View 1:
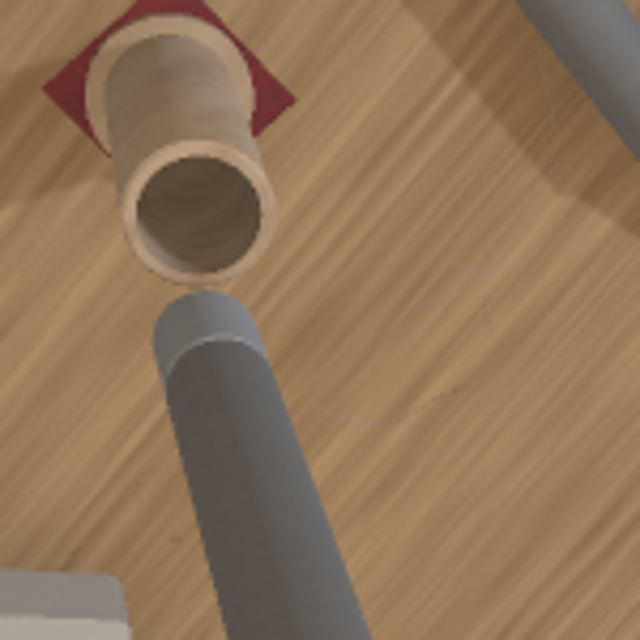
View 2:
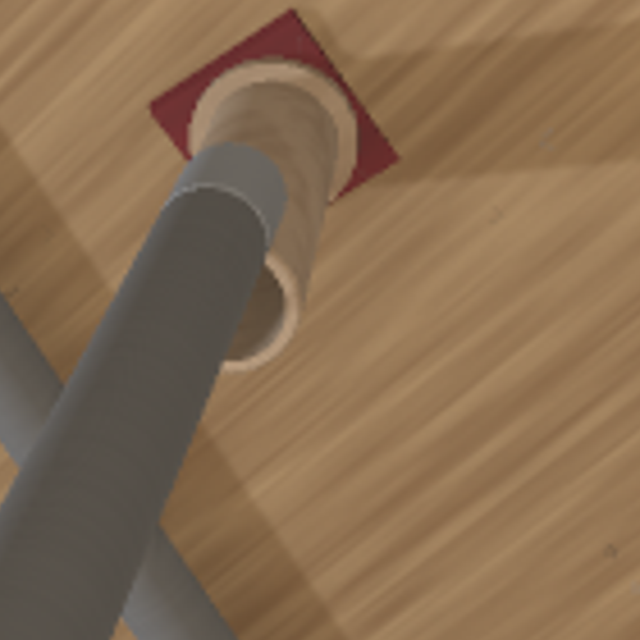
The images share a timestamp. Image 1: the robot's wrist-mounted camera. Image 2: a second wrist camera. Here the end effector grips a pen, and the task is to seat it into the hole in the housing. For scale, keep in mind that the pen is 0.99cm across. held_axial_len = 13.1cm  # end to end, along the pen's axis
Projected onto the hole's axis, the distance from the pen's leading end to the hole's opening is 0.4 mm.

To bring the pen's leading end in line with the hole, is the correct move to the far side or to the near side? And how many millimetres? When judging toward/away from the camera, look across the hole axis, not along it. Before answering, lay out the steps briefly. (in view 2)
View 2: leading end at (234, 190), hole at (223, 305)
View 1: leading end at (203, 334), hole at (198, 215)
Let g be the gap along the axis, d the offset away from view 2's camera, and s the offset to the right in view 2
s ≈ -2.2 mm
In view 2 it looks -10.3 mm out along the axis: 0.44 g + 0.9 d + 0.01 s = -10.3
In view 1 it looks 11.1 mm out along the axis: 0.31 g - 0.88 d - 0.36 s = 11.1
Solving: g = 0.3 mm, d = -11.6 mm
Final answer: 11.6 mm to the far side
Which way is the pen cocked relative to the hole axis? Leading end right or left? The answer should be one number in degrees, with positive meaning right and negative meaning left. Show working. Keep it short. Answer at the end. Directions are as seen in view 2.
Leading end at (234, 190)
50 mm back along its center line: (122, 426)
If it were straight, that would be at (149, 449)
The difference has a component of 32.5 px left
At about 13.99 px/mm, that's 32.5 / 13.99 = 2.3 mm
Its rear end leans asin(2.3 / 50) = 3° that way, so its leading end points right
Final answer: 3
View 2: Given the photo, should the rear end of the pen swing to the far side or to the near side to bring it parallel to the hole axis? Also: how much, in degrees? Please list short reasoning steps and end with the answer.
If it were straight, the pen would be seen about 23° from end-on
It's seen about 22° from end-on
Its rear end leans 23 - 22 = 1° to the near side, so its leading end points to the far side
Final answer: 1 degree to the far side
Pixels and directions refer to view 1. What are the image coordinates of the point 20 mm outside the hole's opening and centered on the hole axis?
(216, 287)
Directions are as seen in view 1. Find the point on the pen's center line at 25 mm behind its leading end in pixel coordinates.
(238, 445)
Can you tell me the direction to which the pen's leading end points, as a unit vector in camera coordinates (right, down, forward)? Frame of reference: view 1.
[-0.27, -0.42, 0.86]
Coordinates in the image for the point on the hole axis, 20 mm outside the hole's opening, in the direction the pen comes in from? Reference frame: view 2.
(194, 402)
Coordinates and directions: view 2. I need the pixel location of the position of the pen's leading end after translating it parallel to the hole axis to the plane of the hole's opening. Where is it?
(234, 189)
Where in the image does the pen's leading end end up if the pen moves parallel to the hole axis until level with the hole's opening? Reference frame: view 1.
(203, 333)
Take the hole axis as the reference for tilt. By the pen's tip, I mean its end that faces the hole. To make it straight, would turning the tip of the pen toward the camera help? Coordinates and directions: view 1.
No
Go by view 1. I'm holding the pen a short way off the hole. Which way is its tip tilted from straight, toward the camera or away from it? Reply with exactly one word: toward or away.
toward
